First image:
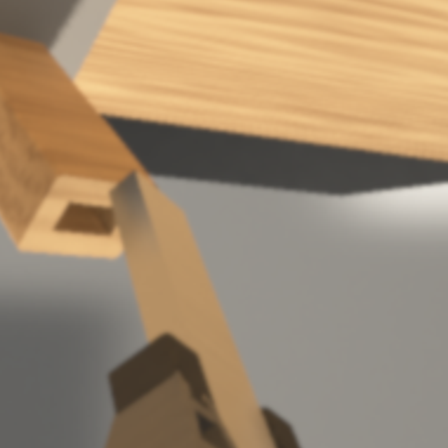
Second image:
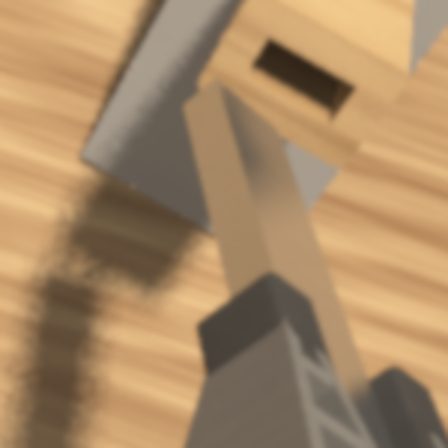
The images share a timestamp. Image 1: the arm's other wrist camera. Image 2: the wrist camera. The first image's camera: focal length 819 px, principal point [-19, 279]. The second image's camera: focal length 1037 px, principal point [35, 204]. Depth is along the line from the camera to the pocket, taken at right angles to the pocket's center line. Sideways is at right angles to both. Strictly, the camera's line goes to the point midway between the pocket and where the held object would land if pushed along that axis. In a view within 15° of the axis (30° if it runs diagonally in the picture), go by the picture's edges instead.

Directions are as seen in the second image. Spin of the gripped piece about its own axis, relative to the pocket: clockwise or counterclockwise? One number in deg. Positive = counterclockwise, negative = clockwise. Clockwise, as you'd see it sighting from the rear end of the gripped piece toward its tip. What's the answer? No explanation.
-19

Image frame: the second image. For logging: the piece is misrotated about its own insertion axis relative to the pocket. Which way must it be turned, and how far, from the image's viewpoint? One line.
counterclockwise 19 degrees

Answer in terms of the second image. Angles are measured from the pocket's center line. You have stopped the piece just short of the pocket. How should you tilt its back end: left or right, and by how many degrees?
Left, 21°

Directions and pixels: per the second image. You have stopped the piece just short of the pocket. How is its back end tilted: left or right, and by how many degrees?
Right, 21°

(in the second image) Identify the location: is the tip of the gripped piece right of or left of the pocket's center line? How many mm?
8.5 mm left

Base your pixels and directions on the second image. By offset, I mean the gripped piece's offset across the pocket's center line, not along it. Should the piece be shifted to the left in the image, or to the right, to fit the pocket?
It should be shifted to the right.

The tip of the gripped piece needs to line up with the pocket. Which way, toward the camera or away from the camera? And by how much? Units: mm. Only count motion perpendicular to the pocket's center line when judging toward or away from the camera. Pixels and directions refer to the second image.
8.0 mm toward

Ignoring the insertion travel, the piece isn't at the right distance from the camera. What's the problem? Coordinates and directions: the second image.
It's too far from the camera.

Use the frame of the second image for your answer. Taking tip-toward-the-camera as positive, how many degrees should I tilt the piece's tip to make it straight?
-5 degrees
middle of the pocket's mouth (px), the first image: [90, 219]
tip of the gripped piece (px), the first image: [145, 200]
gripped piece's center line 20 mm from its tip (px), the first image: [164, 258]
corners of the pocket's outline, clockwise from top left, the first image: [68, 201], [128, 208], [110, 236], [51, 231]
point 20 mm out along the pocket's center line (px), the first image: [134, 284]
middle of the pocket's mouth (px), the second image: [299, 81]
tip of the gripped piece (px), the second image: [230, 116]
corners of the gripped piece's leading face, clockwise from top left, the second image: [182, 104], [215, 76], [277, 128], [244, 155]
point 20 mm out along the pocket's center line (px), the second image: [284, 129]
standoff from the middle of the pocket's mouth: 4.3 mm
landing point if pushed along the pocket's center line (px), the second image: [234, 106]
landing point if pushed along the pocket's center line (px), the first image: [136, 187]

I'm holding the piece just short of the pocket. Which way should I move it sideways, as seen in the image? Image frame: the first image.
Left.
